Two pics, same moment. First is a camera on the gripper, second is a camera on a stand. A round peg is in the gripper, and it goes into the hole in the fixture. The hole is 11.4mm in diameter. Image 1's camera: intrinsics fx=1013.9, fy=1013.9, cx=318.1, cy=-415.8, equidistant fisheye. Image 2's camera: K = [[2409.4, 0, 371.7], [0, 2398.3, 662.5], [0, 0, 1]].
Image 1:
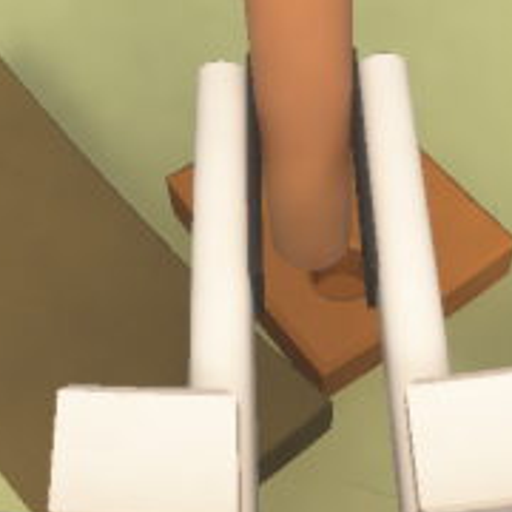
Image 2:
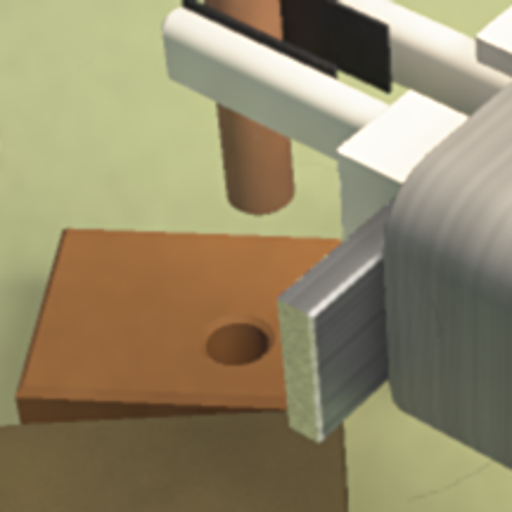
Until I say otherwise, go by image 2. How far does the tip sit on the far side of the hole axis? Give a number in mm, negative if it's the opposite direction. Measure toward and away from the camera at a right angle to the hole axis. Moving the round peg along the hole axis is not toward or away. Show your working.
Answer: Image 2: tip at [261, 195], hole at [236, 339]
Image 1: tip at [311, 239], hole at [342, 270]
Let g be the gap along the axis, d the offset away from image 2's camera, and s the offset to the right in image 2
s ≈ 6.4 mm
In image 2 it looks 22.4 mm out along the axis: 0.74 g + 0.67 d - 0.01 s = 22.4
In image 1 it looks -4.6 mm across the axis (right is positive): 0.63 d + 0.77 s = -4.6
Solving: g = 44.0 mm, d = -15.1 mm
Answer: -15.1
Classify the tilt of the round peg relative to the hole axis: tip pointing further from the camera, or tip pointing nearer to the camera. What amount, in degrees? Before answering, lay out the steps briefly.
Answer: If it were straight, the round peg would be seen about 51° from end-on
It's seen about 50° from end-on
Its tail end leans 51 - 50 = 1° nearer to the camera, so its tip points further from the camera
Answer: further, 1°
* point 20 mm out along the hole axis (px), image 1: [345, 222]
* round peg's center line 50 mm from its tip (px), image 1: [300, 33]
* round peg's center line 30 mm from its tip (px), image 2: [245, 41]
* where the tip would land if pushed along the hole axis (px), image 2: [279, 394]
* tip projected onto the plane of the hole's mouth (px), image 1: [312, 343]
